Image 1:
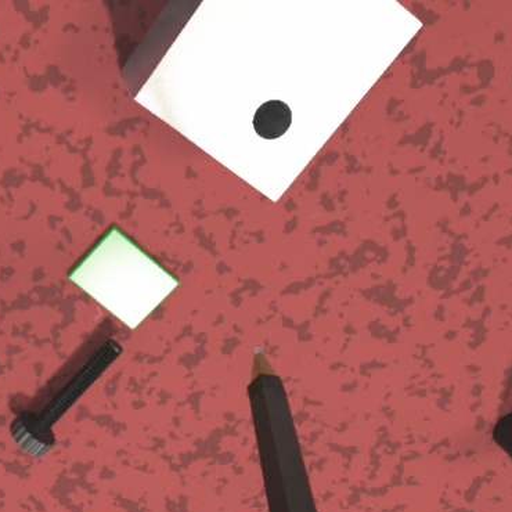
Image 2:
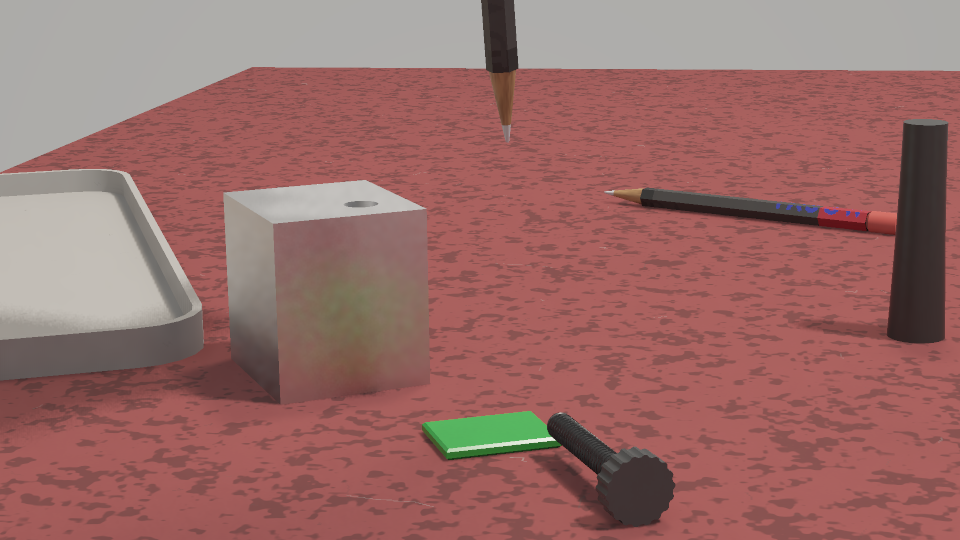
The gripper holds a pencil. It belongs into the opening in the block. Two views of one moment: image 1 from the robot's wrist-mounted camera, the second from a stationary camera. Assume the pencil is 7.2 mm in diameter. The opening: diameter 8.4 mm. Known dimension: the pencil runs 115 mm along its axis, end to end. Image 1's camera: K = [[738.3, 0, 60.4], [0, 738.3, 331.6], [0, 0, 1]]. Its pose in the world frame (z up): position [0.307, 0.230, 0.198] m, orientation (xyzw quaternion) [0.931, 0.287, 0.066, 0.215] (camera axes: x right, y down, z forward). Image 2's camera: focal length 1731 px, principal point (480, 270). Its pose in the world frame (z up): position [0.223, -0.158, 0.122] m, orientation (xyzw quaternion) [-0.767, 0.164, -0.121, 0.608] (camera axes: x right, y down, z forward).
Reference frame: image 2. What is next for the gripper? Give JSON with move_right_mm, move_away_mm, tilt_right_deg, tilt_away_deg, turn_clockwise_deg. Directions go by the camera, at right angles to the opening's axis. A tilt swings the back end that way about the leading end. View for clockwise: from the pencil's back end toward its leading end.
{"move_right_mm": -34.5, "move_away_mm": 26.3, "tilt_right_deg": 4, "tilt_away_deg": 7, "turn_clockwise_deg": 0}
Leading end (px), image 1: (257, 347)
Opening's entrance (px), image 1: (272, 119)
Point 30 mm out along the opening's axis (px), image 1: (317, 151)
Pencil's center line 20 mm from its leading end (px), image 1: (268, 397)
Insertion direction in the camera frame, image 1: [0.00, -0.44, 0.90]
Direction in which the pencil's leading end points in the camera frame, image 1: [0.13, -0.45, 0.88]
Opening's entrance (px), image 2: (360, 204)
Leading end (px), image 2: (507, 142)
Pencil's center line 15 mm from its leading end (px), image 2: (502, 77)
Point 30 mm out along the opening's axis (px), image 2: (357, 80)
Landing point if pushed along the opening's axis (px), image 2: (508, 223)
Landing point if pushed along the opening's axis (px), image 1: (237, 310)

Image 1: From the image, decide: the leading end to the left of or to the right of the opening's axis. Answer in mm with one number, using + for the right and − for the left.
-2.6
